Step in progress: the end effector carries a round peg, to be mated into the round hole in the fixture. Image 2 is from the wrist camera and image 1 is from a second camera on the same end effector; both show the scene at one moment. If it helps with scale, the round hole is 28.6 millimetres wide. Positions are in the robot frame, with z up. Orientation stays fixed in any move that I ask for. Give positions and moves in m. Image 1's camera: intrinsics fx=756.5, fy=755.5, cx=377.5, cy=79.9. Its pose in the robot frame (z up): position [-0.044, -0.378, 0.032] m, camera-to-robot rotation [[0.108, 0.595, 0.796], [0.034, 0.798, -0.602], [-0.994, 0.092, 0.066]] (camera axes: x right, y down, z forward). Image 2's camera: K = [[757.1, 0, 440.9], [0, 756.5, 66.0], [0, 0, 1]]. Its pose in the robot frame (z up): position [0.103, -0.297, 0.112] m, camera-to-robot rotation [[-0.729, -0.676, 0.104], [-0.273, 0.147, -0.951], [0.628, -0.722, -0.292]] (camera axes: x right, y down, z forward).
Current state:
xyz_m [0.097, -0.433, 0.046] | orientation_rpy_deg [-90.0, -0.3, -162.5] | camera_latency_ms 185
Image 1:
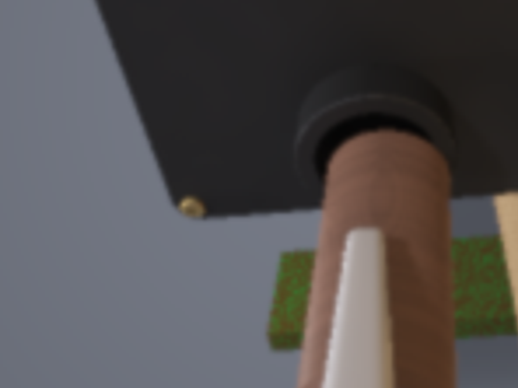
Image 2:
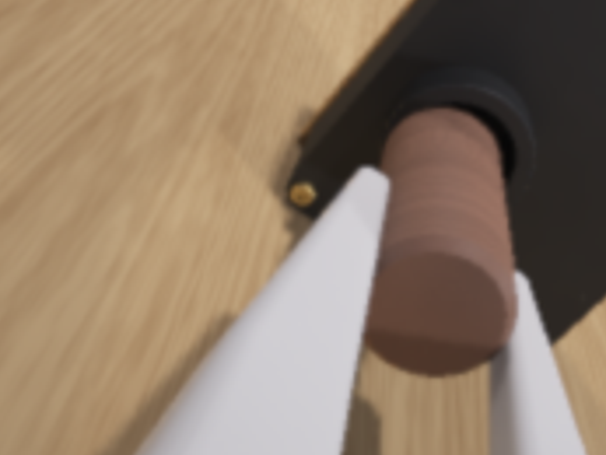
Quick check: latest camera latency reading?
185 ms
